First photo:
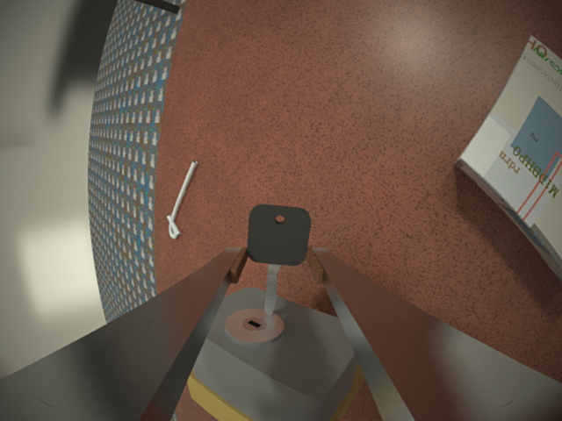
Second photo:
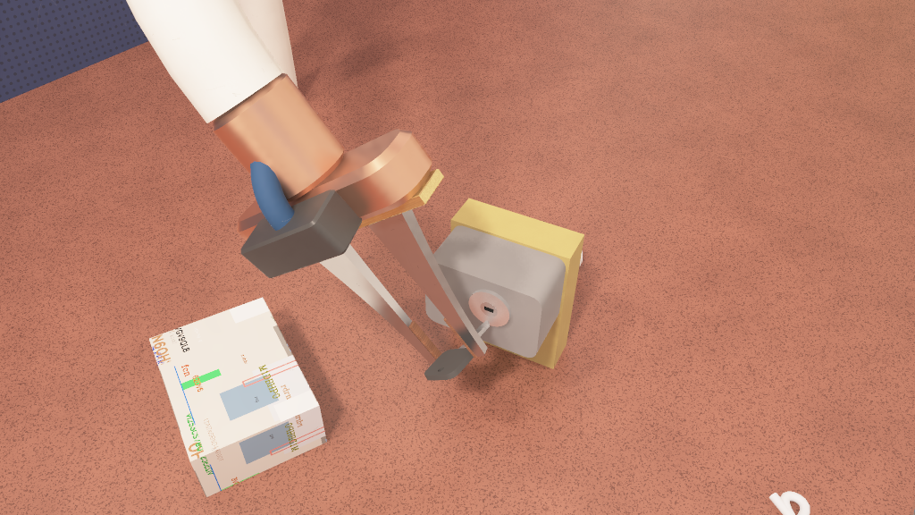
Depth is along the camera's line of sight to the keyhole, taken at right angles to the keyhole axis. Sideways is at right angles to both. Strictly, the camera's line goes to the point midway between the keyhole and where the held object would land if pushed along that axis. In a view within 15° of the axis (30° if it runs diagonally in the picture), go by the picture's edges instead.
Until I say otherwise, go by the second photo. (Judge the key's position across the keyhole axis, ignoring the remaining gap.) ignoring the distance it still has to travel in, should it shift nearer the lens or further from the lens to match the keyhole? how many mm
nearer the lens, 11 mm

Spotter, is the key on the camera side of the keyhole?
No

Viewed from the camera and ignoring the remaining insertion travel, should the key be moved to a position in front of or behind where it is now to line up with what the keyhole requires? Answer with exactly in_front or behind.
in_front

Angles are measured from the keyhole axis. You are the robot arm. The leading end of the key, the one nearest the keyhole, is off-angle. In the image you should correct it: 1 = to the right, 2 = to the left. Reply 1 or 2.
2

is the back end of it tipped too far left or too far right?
left

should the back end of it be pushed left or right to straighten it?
right

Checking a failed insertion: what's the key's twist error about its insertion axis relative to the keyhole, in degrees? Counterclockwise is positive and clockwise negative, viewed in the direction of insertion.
36°

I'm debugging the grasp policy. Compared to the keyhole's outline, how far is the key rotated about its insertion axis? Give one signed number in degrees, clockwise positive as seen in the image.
-36°

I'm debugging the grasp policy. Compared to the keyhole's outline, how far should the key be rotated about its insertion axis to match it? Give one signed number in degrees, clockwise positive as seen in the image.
36°
